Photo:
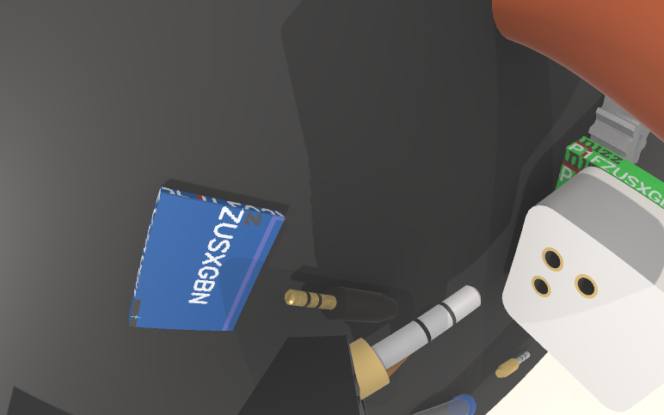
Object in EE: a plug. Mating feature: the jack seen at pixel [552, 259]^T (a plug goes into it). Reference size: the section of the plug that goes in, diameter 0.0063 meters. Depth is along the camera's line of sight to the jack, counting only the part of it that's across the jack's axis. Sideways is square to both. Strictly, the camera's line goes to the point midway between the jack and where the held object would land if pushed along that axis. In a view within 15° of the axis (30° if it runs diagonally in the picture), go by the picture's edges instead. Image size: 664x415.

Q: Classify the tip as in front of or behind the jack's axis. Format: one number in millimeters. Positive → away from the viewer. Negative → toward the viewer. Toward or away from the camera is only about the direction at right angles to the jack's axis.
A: -14.3

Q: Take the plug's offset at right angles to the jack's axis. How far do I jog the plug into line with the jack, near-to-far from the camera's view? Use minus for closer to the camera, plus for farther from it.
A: +14.3 mm
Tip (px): [474, 294]
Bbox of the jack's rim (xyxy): [544, 250, 560, 268]
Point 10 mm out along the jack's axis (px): [535, 274]
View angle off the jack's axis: 49 deg
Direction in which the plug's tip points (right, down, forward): [0.86, -0.42, 0.30]

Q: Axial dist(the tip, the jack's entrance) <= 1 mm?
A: No
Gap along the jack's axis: 39.8 mm
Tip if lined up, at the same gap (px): [469, 327]
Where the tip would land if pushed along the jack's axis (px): [563, 224]
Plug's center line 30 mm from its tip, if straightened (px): [374, 359]
